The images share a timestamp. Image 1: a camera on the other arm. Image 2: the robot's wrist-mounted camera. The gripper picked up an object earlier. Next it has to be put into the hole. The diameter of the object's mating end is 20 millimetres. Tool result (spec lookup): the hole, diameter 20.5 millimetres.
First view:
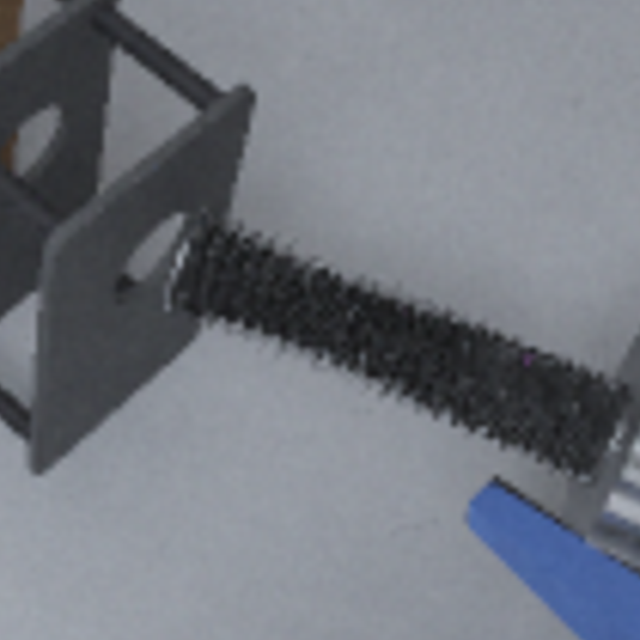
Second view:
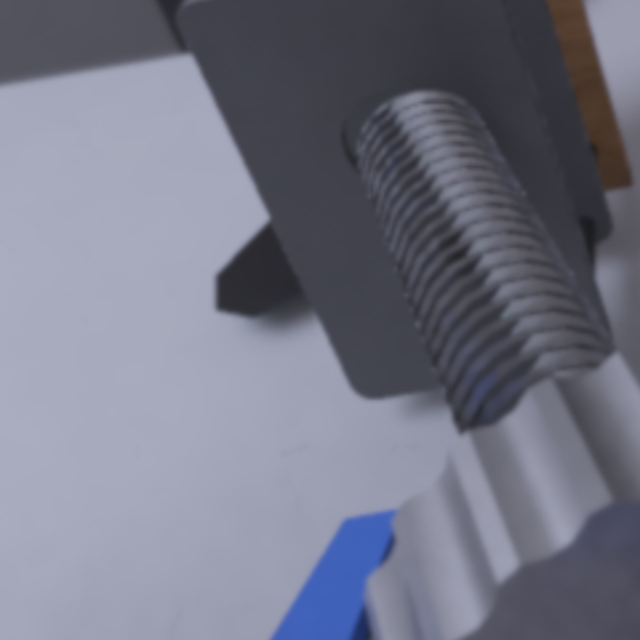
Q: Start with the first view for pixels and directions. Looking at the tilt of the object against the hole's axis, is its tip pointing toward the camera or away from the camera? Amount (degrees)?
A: Toward, 12°
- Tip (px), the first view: (181,257)
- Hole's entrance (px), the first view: (154,258)
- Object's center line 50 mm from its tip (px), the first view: (450,367)
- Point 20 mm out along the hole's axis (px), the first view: (239,331)
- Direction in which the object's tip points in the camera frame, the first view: [-0.92, -0.38, 0.08]
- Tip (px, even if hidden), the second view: (419,143)
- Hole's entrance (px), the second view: (408,141)
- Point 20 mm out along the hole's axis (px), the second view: (386,224)
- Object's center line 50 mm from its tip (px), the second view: (518,349)
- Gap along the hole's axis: 3.5 mm
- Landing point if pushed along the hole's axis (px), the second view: (423,130)
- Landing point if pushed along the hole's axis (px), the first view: (166,244)
